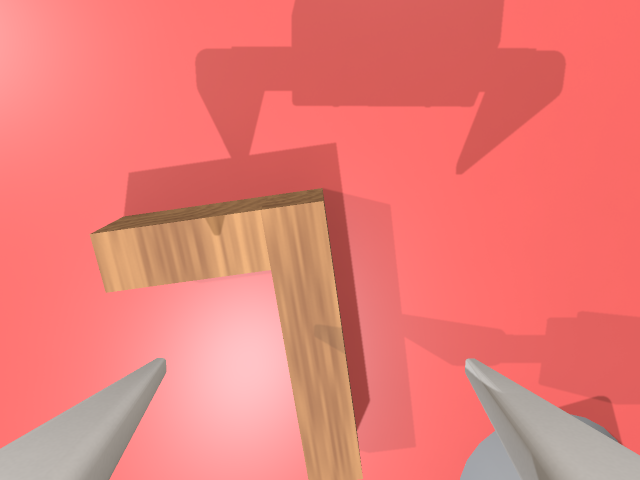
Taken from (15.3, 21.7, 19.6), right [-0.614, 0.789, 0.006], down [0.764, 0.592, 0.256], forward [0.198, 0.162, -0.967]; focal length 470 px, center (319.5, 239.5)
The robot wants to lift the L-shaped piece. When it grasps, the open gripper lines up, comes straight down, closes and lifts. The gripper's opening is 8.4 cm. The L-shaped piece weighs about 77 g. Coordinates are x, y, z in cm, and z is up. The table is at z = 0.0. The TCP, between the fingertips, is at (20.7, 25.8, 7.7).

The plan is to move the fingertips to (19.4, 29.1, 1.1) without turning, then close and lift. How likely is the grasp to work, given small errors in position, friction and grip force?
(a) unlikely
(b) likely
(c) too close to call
a
